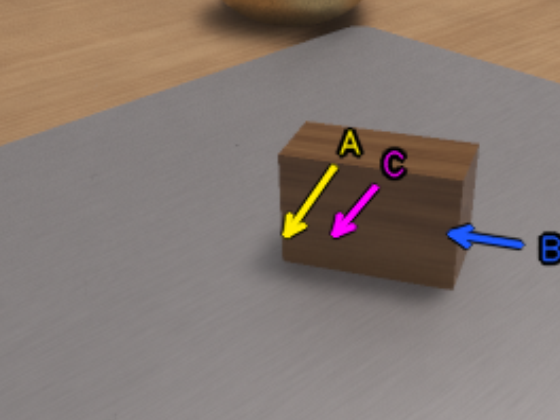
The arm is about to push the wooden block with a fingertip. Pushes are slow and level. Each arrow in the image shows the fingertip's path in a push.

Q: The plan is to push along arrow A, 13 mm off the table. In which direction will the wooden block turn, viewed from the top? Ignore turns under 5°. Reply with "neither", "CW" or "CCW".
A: CCW
